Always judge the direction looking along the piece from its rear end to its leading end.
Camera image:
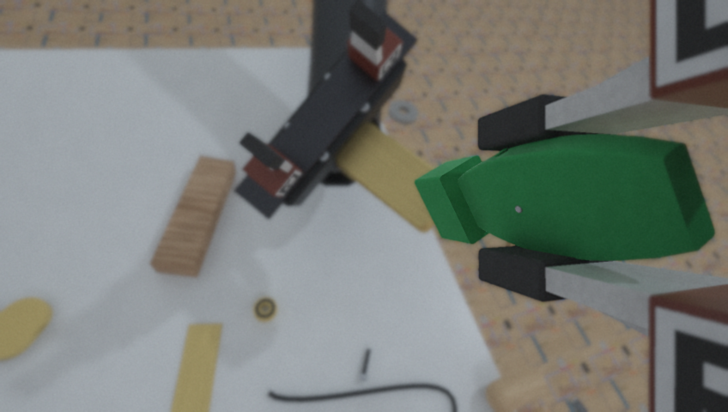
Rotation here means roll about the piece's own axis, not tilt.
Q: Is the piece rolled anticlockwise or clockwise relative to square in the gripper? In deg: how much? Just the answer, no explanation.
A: 28.3° anticlockwise
